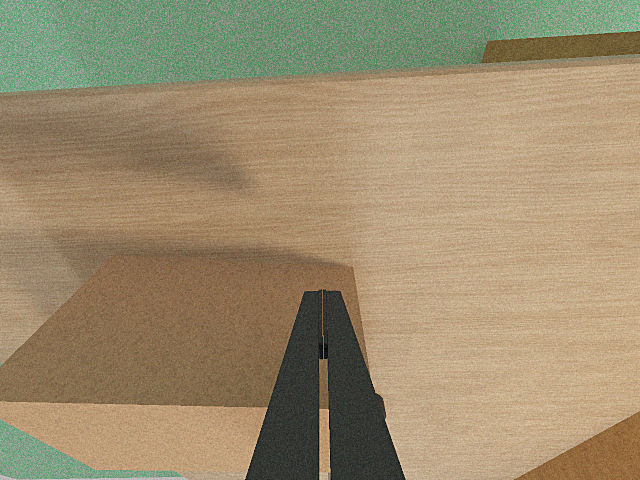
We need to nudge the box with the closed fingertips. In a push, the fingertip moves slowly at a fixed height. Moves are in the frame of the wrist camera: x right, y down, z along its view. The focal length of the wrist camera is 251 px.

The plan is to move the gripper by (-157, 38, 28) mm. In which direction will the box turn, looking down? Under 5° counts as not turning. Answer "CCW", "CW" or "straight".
CCW
